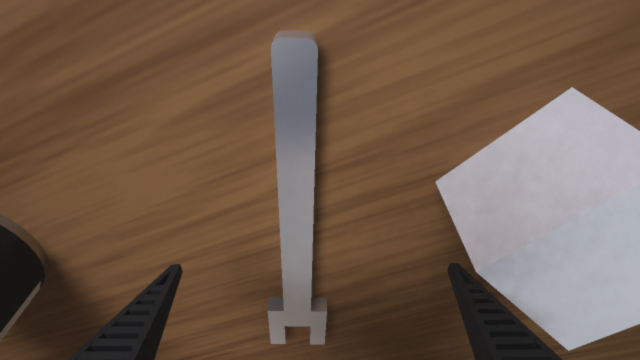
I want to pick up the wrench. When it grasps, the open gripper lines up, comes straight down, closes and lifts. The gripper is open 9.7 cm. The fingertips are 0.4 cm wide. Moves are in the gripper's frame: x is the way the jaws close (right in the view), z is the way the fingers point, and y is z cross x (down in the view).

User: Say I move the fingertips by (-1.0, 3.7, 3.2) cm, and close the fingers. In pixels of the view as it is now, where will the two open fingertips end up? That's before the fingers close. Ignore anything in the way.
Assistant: (199, 266) and (393, 265)

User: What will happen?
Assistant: The fingers miss it, and close on air.

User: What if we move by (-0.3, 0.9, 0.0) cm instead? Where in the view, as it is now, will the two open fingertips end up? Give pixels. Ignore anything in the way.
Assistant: (178, 283) and (435, 282)

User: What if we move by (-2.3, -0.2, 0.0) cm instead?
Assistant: (116, 265) and (386, 264)
